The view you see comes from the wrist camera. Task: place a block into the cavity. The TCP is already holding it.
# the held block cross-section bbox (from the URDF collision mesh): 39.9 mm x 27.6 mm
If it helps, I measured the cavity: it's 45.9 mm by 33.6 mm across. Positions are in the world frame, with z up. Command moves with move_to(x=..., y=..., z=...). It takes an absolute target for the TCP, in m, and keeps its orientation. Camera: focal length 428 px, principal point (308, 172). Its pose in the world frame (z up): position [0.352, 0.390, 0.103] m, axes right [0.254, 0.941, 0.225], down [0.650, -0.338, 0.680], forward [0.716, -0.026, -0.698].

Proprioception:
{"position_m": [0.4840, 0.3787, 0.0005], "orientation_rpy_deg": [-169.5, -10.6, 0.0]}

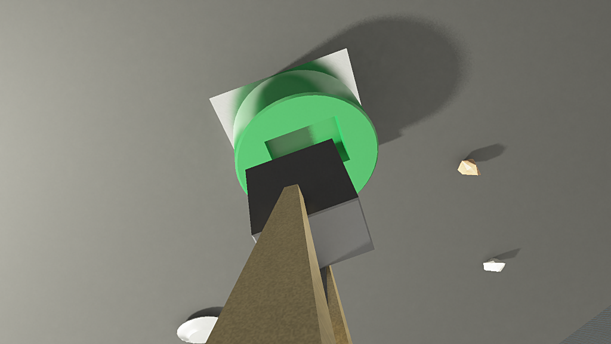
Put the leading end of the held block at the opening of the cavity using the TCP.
move_to(x=0.5257, y=0.3865, z=-0.0581)
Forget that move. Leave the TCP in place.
move_to(x=0.4840, y=0.3787, z=0.0005)
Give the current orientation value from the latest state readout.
[-169.5, -10.6, 0.0]
